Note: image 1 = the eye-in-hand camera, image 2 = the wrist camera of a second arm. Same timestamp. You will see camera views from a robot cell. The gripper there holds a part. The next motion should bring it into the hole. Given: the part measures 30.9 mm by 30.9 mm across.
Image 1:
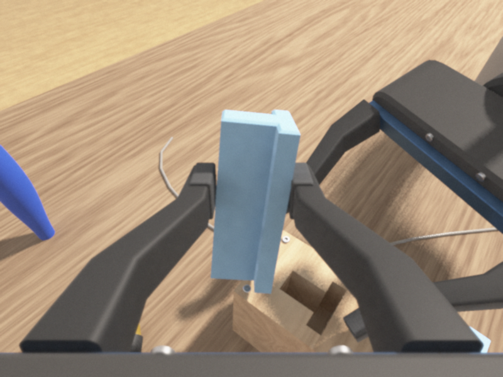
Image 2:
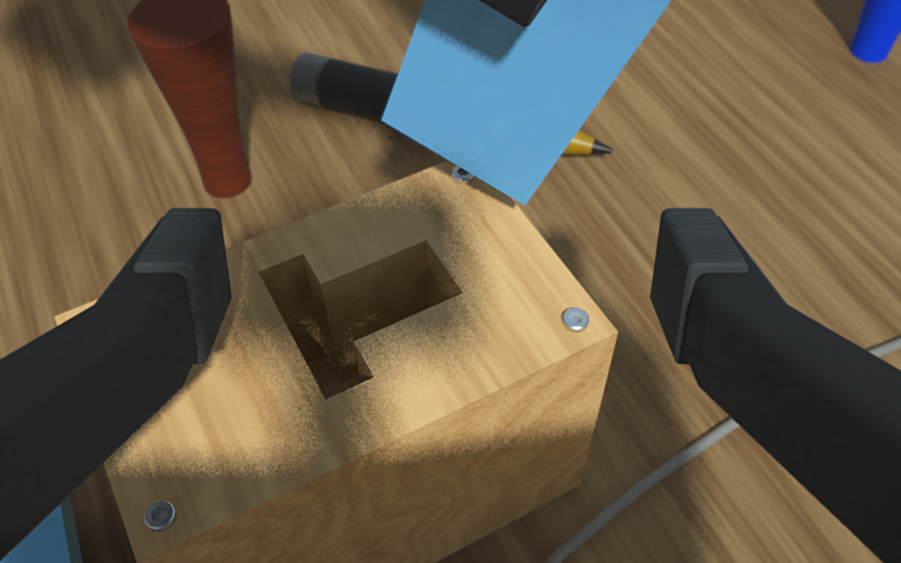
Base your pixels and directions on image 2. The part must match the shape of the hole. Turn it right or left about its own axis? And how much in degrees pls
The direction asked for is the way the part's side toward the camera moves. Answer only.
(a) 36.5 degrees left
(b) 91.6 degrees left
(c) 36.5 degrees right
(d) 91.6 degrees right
a
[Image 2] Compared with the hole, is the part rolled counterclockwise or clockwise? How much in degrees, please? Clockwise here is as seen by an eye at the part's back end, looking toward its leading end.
36.5 degrees counterclockwise
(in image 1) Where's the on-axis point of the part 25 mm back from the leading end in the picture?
(244, 234)
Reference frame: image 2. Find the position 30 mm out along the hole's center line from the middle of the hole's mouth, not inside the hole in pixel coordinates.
(354, 186)
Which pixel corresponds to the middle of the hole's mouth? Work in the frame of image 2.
(369, 298)
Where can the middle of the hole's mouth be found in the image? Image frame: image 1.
(309, 295)
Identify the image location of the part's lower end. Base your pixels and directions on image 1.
(240, 272)
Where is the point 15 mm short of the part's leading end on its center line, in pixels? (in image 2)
(511, 62)
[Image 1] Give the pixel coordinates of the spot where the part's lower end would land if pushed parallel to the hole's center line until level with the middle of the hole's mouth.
(239, 284)
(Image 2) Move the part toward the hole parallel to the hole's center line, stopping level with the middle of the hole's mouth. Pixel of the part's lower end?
(484, 166)
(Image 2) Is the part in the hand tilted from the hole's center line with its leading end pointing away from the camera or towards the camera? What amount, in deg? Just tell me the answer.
12.8 degrees away
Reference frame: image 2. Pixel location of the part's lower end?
(485, 111)
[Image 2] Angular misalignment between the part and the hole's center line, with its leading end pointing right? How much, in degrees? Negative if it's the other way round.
-15.9
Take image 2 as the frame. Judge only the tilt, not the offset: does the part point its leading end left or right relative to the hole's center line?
left
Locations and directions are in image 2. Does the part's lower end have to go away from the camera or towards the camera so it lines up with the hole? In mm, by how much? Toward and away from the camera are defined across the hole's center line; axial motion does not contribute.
33.0 mm towards
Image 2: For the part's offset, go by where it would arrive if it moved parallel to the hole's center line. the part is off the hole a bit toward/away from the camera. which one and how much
away, 33.0 mm
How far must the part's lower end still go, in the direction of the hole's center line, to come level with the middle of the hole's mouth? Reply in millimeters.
15.1 mm
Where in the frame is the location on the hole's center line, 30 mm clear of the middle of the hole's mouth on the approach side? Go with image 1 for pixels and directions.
(320, 269)
